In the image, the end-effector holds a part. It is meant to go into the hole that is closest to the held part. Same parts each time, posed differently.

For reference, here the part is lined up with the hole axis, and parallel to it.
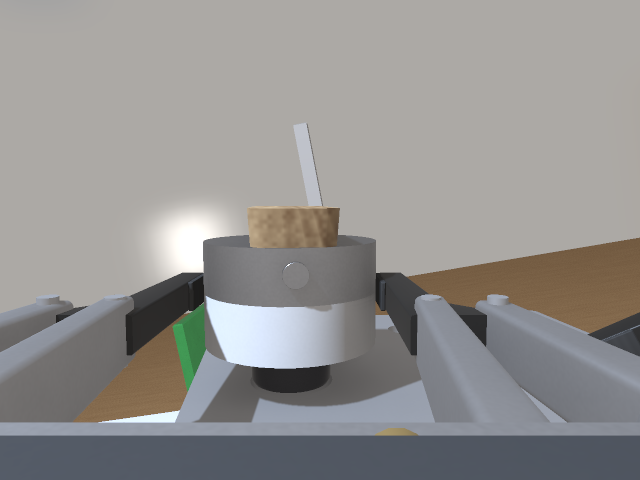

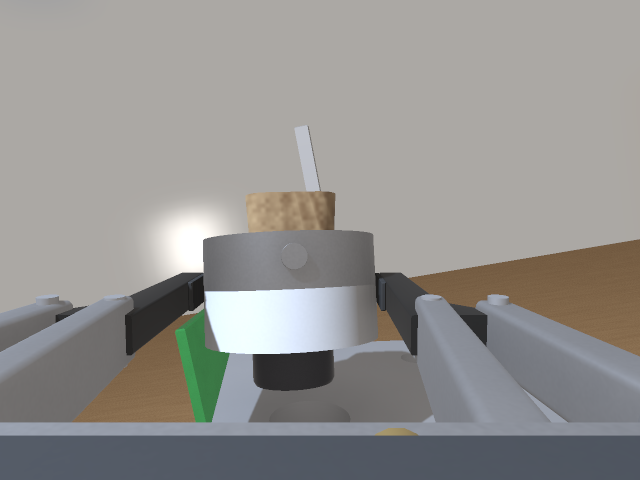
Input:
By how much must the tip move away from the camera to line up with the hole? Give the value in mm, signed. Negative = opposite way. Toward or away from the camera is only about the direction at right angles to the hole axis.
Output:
+4.9
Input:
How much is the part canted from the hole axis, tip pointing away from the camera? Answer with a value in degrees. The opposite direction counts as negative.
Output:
-9.1
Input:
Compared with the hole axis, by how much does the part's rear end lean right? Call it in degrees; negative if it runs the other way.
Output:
-1.9
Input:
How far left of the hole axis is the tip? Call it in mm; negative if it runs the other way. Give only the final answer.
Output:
+5.3

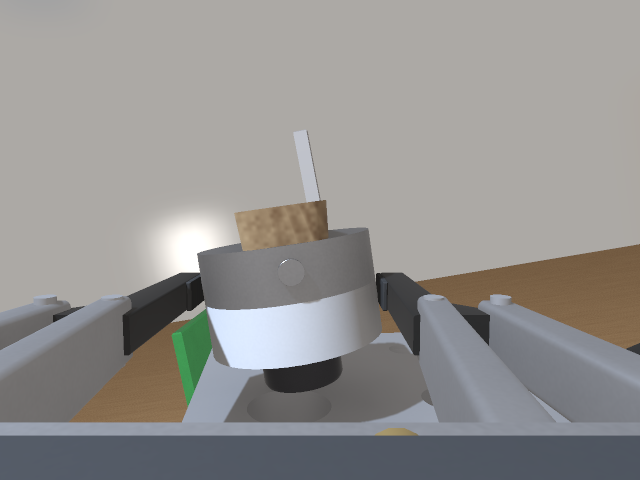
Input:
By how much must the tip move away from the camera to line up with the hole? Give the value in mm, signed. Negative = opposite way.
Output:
-4.7
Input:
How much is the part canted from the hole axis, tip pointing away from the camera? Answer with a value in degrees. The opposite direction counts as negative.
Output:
-0.6
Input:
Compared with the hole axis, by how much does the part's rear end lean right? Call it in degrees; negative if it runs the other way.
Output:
-8.1
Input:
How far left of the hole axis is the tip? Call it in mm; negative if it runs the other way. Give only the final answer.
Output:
-5.2
